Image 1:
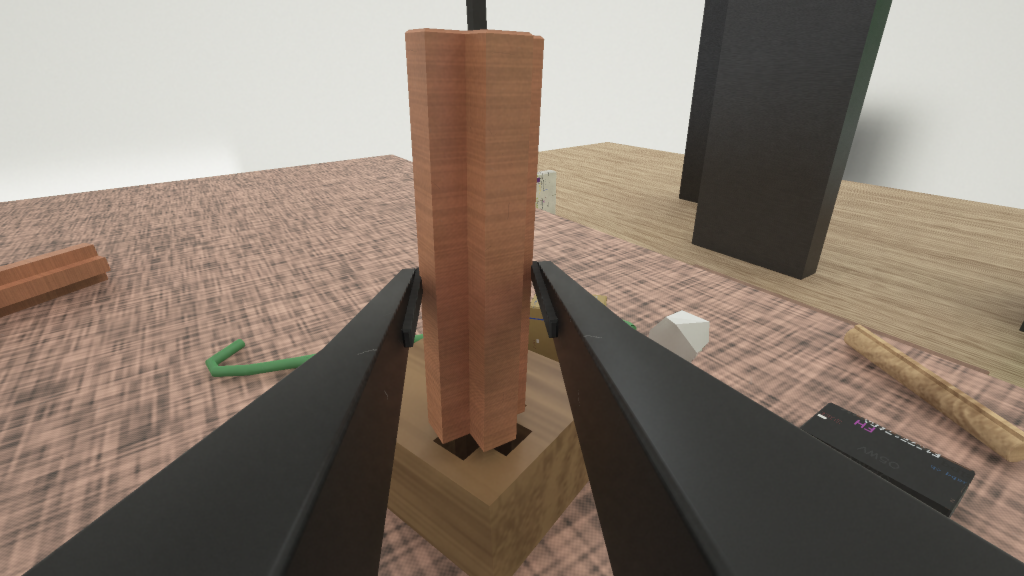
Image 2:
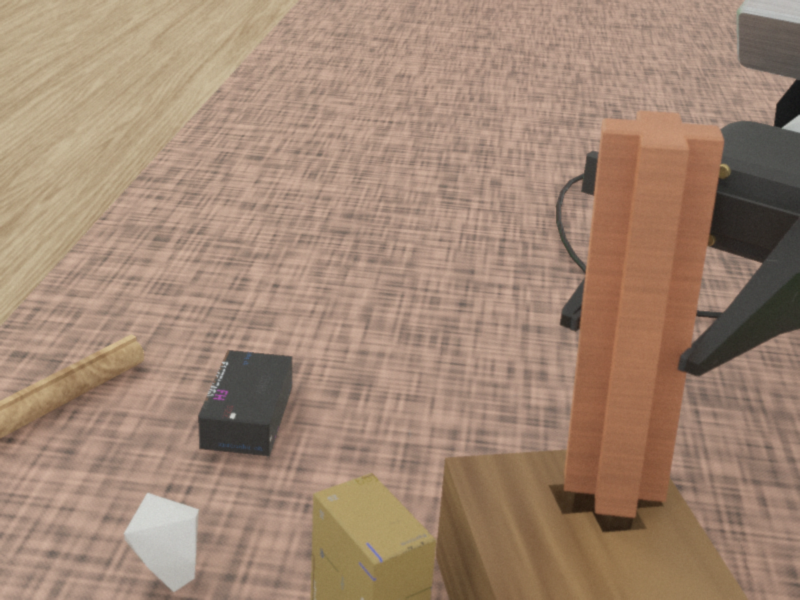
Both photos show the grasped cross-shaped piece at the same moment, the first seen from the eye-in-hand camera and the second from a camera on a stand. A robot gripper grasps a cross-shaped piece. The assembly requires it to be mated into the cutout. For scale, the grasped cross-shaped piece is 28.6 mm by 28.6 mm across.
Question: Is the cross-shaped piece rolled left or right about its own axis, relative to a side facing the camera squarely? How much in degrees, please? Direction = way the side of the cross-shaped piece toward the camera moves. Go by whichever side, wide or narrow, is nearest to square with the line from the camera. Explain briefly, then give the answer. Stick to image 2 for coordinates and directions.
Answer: Across its leading end, its midline runs from (566,481) to (661,491)
Square to the camera, that would run from (566,478) to (662,494)
So it's rolled about 6° right
=> 6 deg right
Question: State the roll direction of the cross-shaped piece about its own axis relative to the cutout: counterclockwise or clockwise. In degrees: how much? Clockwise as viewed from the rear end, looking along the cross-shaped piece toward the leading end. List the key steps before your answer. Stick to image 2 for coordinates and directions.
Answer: Across its leading end, its midline runs from (566,481) to (661,491)
Matched to the cutout, that would run from (568,491) to (658,482)
So it's rolled about 20° clockwise
=> 20 deg clockwise
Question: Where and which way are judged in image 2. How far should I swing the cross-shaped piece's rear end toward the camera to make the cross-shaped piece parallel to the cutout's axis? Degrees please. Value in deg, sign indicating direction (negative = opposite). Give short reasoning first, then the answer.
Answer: If it were straight, the cross-shaped piece would be seen about 53° from end-on
It's seen about 55° from end-on
Its rear end leans 55 - 53 = 2° away from the camera, so its leading end points toward the camera
=> +2
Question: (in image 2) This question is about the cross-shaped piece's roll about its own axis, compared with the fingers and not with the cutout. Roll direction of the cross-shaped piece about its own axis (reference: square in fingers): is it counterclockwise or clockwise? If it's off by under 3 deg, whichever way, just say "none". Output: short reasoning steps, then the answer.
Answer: Across its leading end, its midline runs from (566,481) to (661,491)
Square in the fingers, that would run from (571,469) to (658,504)
So it's rolled about 27° counterclockwise
=> Counterclockwise
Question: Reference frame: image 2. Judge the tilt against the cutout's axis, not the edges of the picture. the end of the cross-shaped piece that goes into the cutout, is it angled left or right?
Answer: right
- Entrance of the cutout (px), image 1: (482,422)
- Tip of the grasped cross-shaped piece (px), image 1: (477,418)
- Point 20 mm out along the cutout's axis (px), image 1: (478,371)
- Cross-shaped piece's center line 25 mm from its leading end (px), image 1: (477,351)
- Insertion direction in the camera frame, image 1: [0.02, 0.90, 0.43]
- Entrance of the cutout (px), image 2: (605,495)
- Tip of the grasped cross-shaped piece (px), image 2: (613,486)
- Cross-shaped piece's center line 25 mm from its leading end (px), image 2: (623,413)
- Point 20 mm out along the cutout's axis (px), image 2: (616,439)
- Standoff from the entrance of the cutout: 3.1 mm
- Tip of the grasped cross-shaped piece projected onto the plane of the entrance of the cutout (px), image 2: (612,495)
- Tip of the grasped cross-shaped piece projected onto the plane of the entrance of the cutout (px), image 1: (478,425)
